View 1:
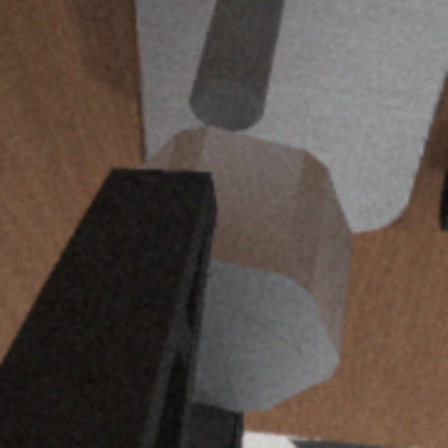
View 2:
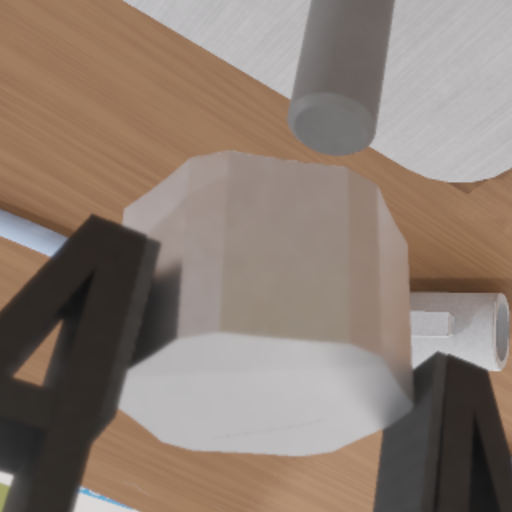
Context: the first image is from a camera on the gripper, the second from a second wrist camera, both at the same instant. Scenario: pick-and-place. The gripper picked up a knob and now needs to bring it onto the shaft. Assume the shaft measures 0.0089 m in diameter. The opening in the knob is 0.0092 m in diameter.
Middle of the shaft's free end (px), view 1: (225, 111)
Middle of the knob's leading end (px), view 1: (236, 215)
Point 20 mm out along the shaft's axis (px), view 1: (195, 251)
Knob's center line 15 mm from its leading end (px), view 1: (212, 320)
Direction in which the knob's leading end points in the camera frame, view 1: [0.07, -0.78, 0.62]
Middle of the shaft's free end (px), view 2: (330, 131)
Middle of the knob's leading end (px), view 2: (269, 234)
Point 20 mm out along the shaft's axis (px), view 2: (301, 296)
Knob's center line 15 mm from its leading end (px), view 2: (265, 377)
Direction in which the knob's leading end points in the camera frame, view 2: [-0.07, -0.90, 0.44]
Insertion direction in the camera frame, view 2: [0.05, -0.86, 0.51]
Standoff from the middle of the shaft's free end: 12.6 mm
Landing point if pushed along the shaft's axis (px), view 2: (289, 134)
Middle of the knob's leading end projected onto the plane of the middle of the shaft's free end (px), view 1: (252, 130)
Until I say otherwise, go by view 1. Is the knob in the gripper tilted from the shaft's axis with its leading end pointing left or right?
Right
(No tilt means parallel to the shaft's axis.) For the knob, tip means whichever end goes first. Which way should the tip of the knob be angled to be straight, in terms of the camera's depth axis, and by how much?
Toward the camera, 8°
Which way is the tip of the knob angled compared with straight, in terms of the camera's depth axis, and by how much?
Away from the camera, 8°
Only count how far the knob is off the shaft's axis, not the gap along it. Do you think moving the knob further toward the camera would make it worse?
No
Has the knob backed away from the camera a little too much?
Yes
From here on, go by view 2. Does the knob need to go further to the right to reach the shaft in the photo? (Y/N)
Y
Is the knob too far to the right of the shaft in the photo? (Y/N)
N
